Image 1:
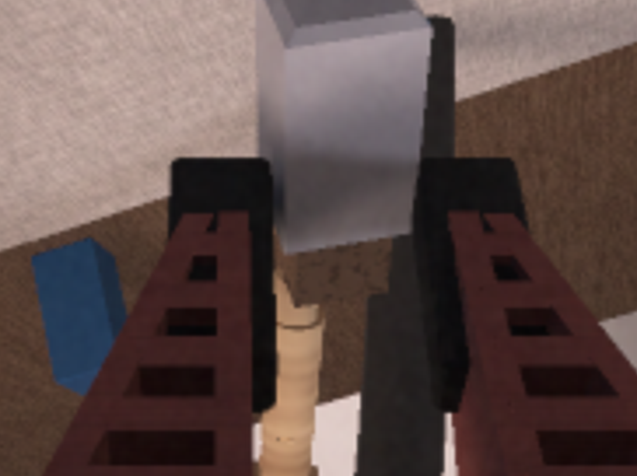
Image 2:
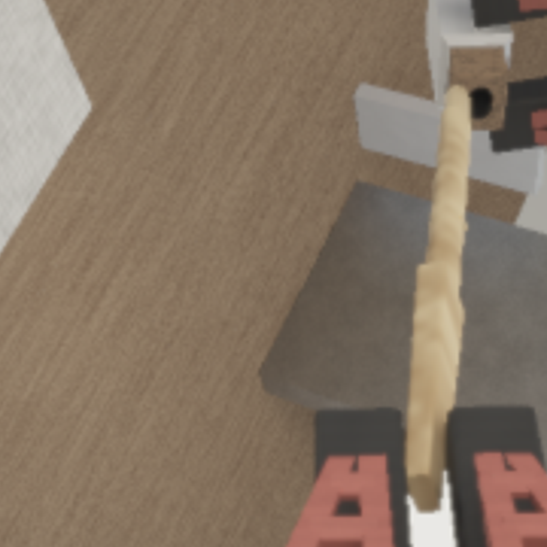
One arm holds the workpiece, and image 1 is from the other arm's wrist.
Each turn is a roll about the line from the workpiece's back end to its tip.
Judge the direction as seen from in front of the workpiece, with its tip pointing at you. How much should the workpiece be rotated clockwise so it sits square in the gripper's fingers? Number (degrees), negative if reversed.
-18

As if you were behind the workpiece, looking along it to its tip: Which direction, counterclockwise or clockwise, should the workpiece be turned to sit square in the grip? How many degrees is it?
Clockwise, 18 deg

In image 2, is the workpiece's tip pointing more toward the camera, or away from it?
Away

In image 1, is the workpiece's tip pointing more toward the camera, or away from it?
Toward

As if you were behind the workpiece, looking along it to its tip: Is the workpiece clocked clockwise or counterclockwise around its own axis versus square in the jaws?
Counterclockwise

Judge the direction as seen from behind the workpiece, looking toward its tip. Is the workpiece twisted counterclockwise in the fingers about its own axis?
Yes
